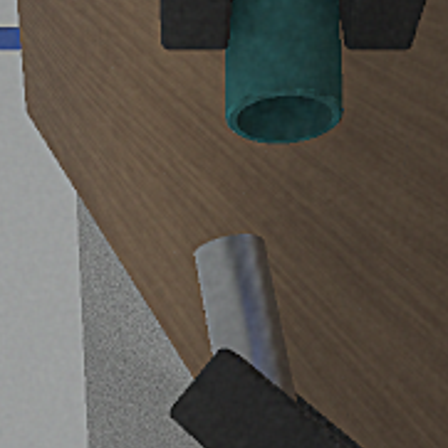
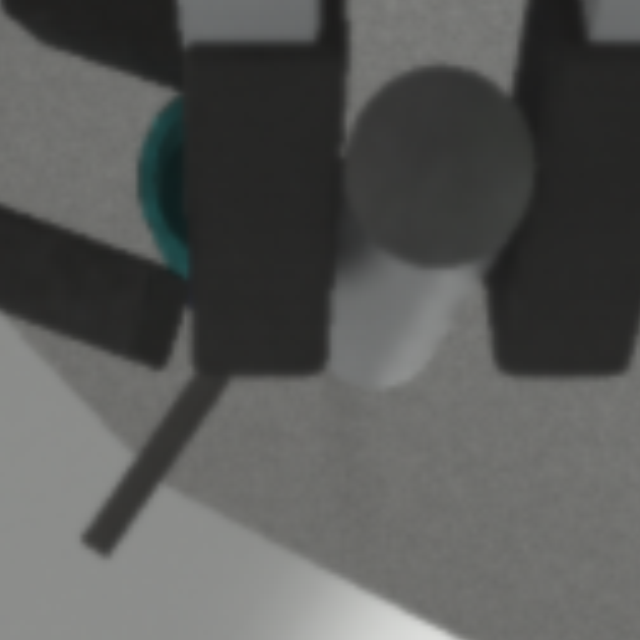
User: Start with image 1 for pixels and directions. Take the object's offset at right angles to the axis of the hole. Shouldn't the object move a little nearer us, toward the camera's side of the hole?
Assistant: Yes
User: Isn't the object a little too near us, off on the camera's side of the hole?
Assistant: No
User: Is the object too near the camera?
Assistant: No
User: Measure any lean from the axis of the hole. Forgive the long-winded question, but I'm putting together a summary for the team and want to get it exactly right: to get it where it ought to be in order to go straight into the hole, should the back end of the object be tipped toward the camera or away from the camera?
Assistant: Away
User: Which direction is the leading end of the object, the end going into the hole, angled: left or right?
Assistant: left
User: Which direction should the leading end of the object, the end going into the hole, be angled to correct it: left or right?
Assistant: right
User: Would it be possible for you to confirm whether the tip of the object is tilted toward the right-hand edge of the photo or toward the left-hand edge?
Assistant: It is tilted toward the left-hand edge.
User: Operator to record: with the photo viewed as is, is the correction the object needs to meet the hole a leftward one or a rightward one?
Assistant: Rightward
